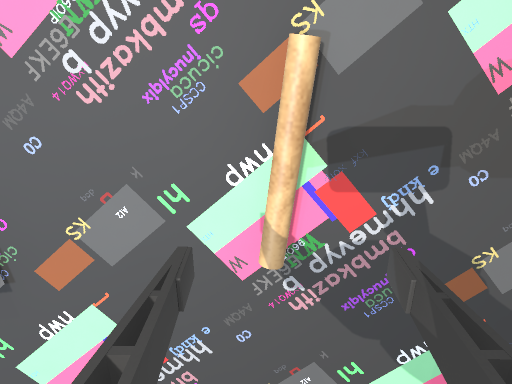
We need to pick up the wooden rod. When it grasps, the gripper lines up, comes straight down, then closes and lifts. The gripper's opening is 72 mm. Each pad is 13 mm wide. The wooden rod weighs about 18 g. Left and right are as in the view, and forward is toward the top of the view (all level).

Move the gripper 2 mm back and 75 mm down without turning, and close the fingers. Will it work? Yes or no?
No

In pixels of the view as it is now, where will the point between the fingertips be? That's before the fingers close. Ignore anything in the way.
(281, 193)

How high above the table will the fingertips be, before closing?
22 mm

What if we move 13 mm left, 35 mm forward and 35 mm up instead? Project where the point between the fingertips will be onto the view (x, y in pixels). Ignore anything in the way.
(253, 217)

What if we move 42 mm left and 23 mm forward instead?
(171, 205)

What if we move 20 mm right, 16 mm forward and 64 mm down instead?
(321, 169)

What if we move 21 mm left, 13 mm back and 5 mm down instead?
(235, 283)
